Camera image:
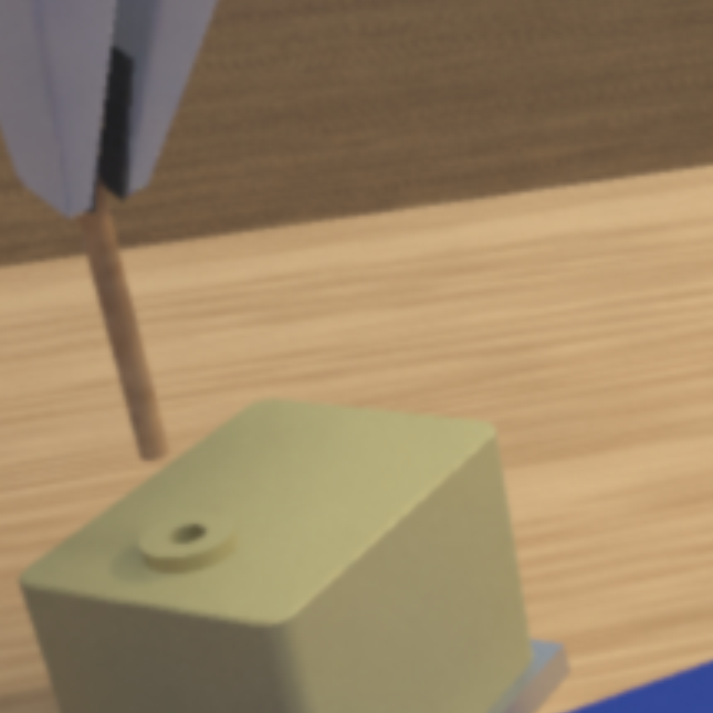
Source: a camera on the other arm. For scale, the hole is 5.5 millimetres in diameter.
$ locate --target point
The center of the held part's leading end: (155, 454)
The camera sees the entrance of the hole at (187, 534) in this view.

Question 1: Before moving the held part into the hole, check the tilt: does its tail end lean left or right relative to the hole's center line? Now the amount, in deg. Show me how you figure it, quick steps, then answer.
Tip at (155, 454)
30 mm back along its center line: (100, 242)
If it were straight, that would be at (98, 242)
The difference has a component of 1.6 px right
At about 8.13 px/mm, that's 1.6 / 8.13 = 0.2 mm
Its tail end leans asin(0.2 / 30) = 0° that way
Answer: 0 deg
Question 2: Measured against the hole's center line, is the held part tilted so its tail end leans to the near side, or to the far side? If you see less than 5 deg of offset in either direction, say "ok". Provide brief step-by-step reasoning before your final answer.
If it were straight, the held part would be seen about 67° from end-on
It's seen about 66° from end-on
Its tail end leans 67 - 66 = 1° to the near side, so its tip points to the far side
Answer: ok
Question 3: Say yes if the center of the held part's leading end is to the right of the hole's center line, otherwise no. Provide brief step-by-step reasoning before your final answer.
Tip at (155, 454), hole at (187, 534)
Gap along the axis ≈ 11.7 mm
Pushed straight in, it lands at (175, 530)
Its miss has a component of 10.4 px left
Scale that way ≈ 7.48 px/mm
Offset = 10.4 / 7.48 = 1.4 mm
Answer: no
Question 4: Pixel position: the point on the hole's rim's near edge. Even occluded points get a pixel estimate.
(189, 542)
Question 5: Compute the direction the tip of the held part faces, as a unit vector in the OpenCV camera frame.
[0.09, 0.85, 0.52]
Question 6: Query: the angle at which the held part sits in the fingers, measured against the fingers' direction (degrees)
24 deg
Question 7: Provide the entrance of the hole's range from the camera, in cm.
27.3 cm
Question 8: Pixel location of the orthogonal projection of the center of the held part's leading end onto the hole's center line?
(166, 457)
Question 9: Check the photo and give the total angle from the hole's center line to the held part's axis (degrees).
1 deg
